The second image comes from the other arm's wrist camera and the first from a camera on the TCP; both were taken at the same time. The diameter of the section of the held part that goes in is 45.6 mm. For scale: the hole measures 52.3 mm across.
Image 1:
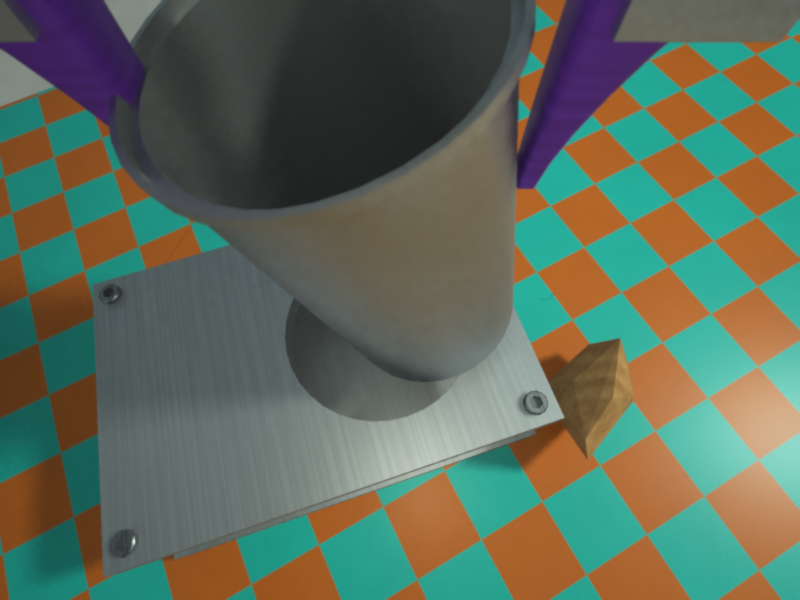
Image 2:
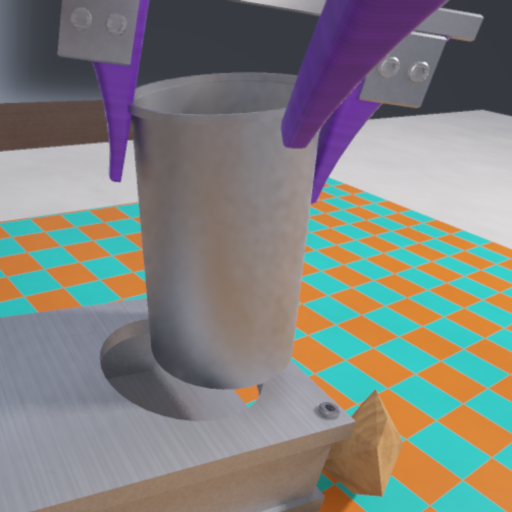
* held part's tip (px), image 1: x=427, y=299
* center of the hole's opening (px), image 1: x=378, y=324
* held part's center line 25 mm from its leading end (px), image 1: x=407, y=255
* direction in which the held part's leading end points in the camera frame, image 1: [0.22, 0.40, 0.89]
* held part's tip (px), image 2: x=220, y=342
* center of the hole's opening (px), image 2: x=181, y=362
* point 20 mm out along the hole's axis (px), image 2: x=191, y=310
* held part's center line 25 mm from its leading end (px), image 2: x=221, y=276
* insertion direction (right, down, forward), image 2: [-0.11, 0.87, 0.47]
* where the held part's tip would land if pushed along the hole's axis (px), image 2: x=218, y=353
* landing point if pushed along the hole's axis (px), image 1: x=427, y=305

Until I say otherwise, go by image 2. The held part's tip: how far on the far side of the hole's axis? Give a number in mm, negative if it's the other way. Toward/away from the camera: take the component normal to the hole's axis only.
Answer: 9.9

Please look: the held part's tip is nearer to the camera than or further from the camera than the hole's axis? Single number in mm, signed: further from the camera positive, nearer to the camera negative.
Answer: 9.9

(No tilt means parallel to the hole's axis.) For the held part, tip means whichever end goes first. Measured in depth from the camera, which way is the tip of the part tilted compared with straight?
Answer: Away from the camera

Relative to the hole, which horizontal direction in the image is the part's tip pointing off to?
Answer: Right

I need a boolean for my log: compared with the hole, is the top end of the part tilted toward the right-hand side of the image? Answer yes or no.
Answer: no

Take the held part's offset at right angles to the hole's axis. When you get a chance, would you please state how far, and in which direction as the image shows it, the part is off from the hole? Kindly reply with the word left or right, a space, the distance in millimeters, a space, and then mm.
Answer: right 11.0 mm

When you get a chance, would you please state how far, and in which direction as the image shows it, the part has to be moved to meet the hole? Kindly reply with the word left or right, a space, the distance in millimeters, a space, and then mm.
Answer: left 11.0 mm

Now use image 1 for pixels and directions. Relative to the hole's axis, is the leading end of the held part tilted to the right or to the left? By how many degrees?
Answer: 10 degrees right

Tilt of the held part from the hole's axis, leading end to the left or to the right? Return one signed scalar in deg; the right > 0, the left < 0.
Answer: 10
